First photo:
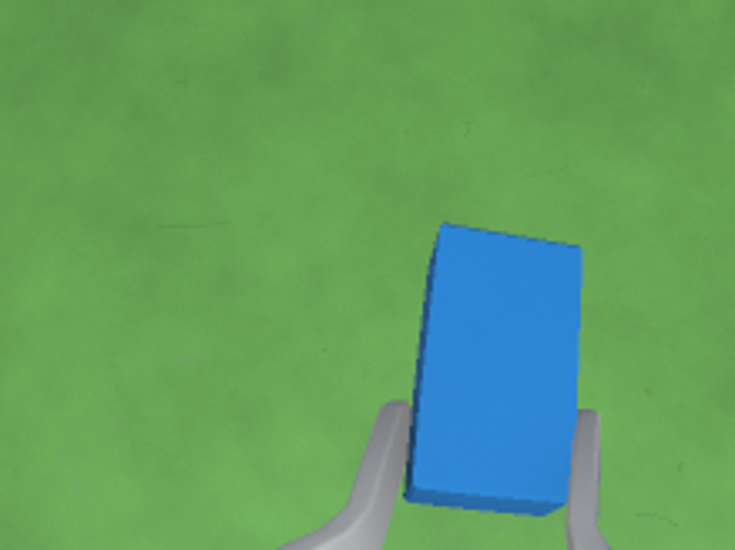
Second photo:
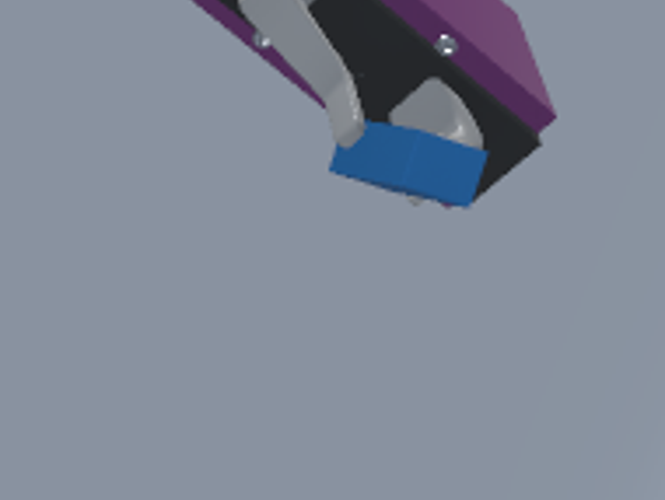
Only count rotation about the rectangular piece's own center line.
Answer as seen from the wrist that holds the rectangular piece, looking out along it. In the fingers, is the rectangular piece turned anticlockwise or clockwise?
Clockwise
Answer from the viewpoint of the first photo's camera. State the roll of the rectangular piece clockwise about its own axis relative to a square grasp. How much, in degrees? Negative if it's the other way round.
19
